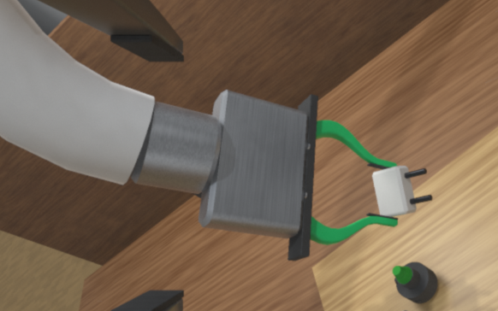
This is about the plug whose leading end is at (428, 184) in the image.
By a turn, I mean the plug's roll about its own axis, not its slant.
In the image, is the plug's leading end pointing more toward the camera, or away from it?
Toward
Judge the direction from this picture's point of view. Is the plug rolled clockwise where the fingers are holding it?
No
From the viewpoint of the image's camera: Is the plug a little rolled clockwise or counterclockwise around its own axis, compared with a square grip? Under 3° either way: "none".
Counterclockwise
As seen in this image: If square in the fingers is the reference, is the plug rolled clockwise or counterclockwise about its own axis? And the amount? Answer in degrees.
Counterclockwise, 19°
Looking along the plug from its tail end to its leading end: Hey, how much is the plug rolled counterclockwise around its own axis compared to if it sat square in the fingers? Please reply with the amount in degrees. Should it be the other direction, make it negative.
-19
